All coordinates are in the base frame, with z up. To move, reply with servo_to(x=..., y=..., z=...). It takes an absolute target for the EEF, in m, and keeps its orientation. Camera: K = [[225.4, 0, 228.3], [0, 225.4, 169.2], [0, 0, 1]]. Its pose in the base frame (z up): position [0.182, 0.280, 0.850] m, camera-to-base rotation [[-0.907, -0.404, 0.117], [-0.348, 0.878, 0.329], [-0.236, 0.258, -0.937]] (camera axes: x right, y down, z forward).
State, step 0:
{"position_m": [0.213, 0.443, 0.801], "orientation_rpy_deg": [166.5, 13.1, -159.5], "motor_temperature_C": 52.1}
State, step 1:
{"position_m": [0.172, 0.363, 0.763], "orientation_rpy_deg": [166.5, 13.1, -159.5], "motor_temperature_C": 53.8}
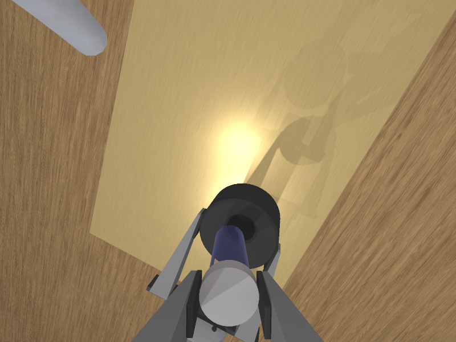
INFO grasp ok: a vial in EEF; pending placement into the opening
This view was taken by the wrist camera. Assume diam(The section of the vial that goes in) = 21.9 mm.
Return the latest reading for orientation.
[166.5, 13.1, -159.5]

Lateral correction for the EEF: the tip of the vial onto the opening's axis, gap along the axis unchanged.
servo_to(x=0.167, y=0.361, z=0.763)

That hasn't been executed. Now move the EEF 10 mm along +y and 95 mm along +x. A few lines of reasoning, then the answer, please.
Now at [0.172, 0.363, 0.763]
Move by [0.095, 0.010, 0.000]
x: 0.172 + 0.095 = 0.267
y: 0.363 + 0.010 = 0.373
z: 0.763 + 0.000 = 0.763
Answer: servo_to(x=0.267, y=0.373, z=0.763)
